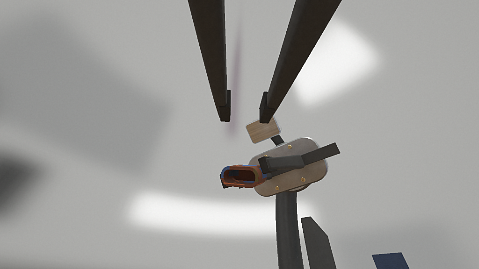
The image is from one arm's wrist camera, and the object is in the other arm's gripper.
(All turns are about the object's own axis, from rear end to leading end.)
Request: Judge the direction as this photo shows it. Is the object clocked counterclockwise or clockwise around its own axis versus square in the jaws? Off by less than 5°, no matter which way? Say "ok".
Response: clockwise

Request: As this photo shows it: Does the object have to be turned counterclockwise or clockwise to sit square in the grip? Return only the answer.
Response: counterclockwise

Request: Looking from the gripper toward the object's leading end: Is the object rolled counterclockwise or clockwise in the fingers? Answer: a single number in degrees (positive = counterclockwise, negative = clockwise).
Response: 21
